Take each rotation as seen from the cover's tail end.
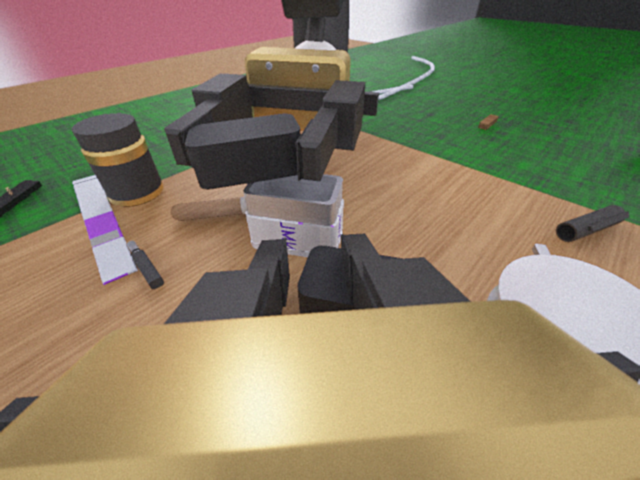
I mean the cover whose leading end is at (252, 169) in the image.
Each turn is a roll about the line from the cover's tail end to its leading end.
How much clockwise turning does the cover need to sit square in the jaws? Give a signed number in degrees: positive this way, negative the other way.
27
